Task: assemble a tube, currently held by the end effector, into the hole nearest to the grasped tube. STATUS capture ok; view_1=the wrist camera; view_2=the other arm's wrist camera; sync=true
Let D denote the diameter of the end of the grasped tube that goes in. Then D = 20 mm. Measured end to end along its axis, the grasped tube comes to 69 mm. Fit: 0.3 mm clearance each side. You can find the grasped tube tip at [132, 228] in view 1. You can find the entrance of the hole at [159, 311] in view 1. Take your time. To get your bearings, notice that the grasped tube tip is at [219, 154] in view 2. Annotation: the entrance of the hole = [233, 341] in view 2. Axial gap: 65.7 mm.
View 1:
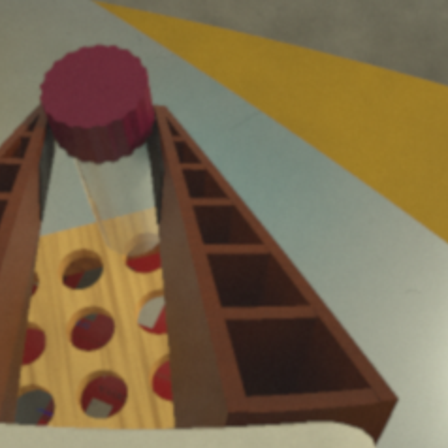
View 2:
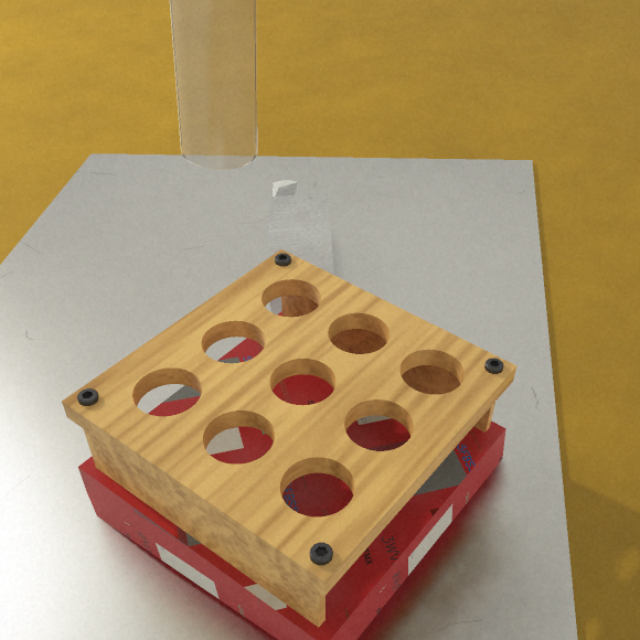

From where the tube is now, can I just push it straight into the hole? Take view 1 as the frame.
Not yet. Tilt the tube's back end 6 deg farther from the camera, pivoting on its tip. Move the tube 1.6 mm farther from the camera. Then guide it straight in.
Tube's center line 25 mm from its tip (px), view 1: [121, 187]
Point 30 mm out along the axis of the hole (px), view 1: [149, 277]
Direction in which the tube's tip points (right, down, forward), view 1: [0.15, 0.59, 0.79]
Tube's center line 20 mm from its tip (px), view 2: [216, 78]
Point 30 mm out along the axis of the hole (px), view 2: [225, 266]
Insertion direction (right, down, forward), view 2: [-0.05, 0.69, 0.72]
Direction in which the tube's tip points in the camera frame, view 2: [-0.09, 0.75, 0.65]
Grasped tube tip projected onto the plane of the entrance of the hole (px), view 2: [237, 339]
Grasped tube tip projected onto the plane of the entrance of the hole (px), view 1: [160, 315]
